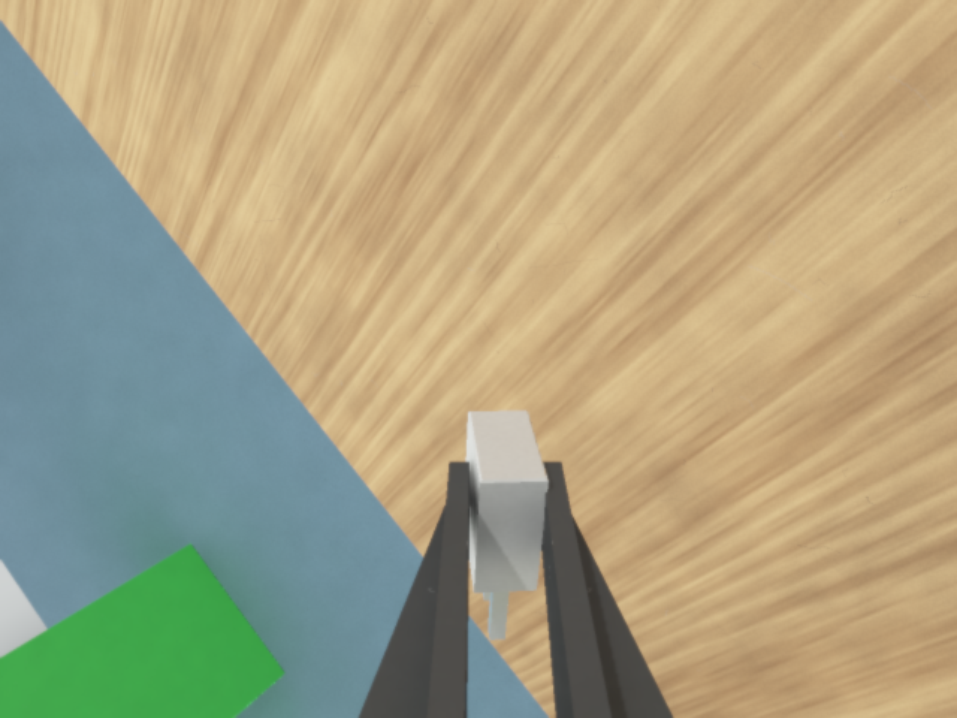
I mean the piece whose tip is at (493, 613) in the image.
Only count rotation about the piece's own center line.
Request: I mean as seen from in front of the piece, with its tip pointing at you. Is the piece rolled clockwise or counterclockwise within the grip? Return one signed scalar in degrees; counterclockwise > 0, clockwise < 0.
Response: -6
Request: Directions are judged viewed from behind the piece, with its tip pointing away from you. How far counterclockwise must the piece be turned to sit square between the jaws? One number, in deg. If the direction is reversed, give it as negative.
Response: -6
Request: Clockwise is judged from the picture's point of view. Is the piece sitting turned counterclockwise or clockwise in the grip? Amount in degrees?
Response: 6 deg counterclockwise
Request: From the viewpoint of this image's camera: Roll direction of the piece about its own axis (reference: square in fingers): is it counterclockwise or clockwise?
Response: Counterclockwise
